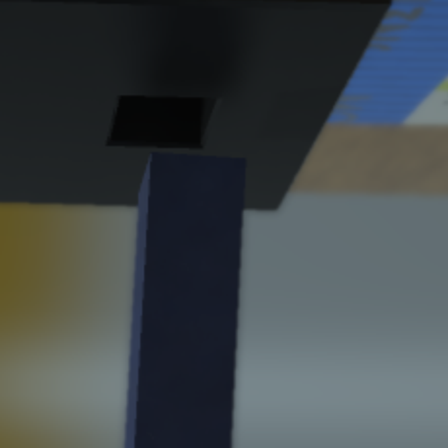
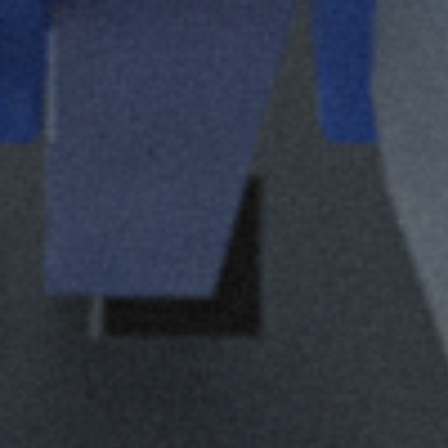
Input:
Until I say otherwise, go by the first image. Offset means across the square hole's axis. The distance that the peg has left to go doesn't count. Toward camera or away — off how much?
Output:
1.8 mm away from the camera.
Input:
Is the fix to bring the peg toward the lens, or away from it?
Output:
Toward the lens, 1.8 mm.
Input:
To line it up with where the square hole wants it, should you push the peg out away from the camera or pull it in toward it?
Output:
Pull in
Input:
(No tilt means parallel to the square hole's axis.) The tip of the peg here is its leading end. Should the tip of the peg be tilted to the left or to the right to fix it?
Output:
The tip should be tilted to the left.
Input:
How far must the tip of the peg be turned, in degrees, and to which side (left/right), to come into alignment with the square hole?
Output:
2.2 degrees, left
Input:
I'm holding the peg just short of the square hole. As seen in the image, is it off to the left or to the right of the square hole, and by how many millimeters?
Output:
To the right, 3.6 mm
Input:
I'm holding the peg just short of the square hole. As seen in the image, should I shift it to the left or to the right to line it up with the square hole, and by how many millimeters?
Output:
To the left, 3.6 mm
